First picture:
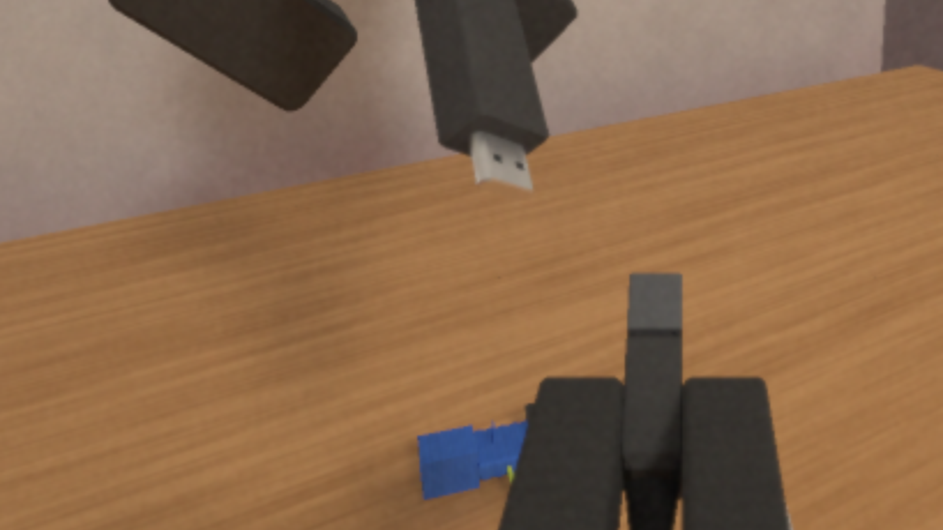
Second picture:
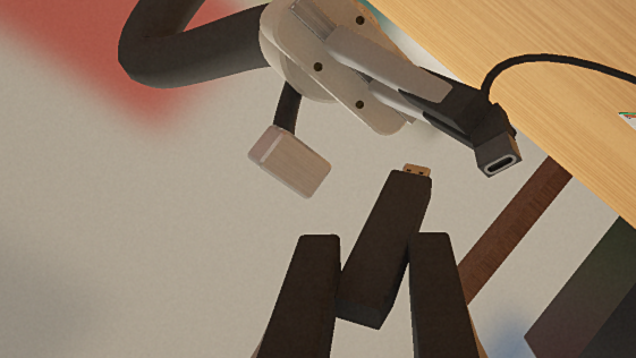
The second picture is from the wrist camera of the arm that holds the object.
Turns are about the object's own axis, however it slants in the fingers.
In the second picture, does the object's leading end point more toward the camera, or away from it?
away
